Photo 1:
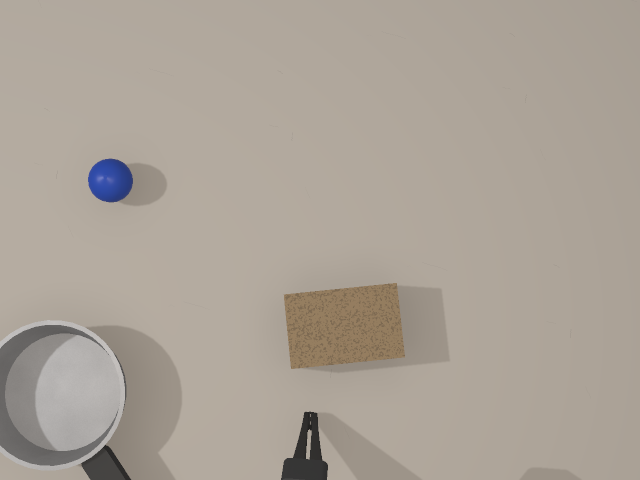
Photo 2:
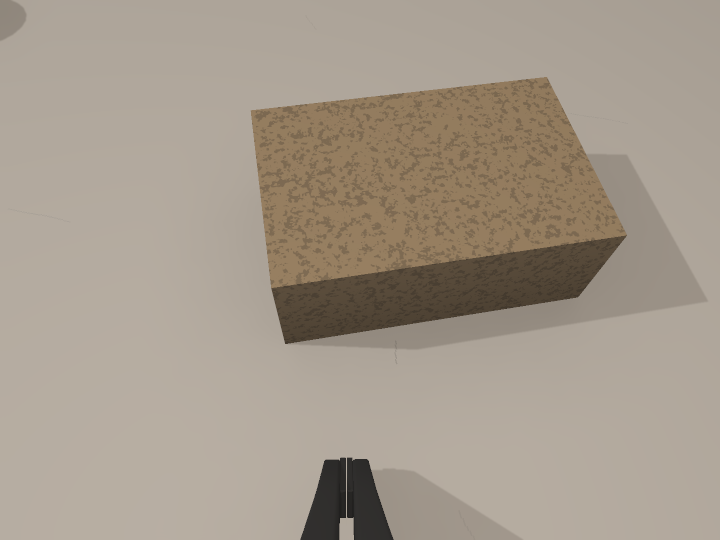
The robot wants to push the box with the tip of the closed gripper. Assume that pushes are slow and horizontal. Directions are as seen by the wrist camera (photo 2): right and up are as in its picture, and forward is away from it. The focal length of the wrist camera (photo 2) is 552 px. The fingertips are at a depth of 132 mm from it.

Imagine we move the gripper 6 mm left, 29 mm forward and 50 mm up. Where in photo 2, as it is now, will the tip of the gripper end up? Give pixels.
(329, 263)

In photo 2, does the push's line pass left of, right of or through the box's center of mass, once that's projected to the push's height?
Left of it

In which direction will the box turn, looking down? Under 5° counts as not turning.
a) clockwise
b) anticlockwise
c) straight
a
